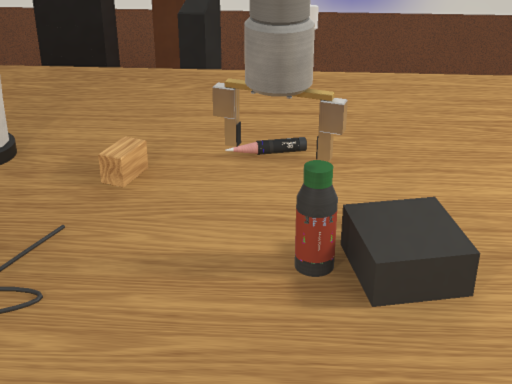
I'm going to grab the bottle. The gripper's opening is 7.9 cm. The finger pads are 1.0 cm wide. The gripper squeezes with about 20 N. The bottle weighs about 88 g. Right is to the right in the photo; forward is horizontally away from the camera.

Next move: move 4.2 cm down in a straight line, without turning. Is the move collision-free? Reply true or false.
false
